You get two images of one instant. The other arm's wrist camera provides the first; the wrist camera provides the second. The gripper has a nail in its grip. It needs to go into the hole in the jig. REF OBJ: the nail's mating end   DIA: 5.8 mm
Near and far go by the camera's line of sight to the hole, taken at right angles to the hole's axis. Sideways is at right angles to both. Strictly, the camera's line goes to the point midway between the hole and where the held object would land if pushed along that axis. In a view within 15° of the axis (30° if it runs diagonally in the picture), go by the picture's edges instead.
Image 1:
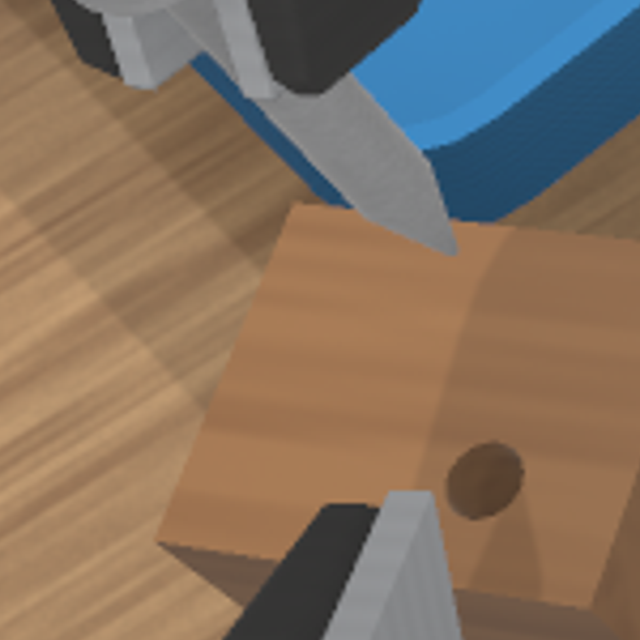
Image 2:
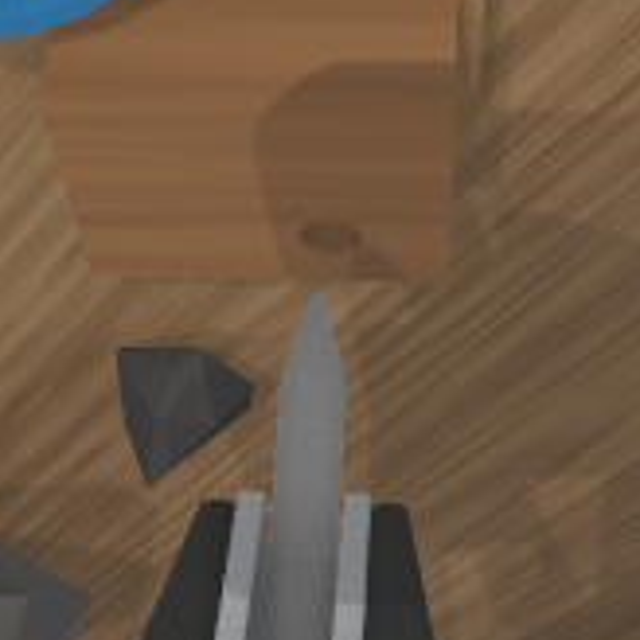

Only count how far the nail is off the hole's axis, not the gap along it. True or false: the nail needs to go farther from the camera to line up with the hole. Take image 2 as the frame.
True
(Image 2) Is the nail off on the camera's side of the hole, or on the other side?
the camera's side
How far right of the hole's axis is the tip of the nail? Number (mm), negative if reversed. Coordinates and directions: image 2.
-0.8
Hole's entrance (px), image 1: (484, 480)
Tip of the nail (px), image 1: (453, 251)
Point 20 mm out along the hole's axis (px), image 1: (348, 351)
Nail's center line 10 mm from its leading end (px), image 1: (384, 176)
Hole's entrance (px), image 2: (330, 237)
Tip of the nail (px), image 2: (318, 293)
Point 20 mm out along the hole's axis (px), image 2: (320, 417)
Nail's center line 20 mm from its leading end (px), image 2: (306, 494)
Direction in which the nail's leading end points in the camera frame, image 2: [0.05, -0.91, 0.41]
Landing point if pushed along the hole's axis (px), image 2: (325, 170)
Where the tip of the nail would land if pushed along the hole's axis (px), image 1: (536, 339)
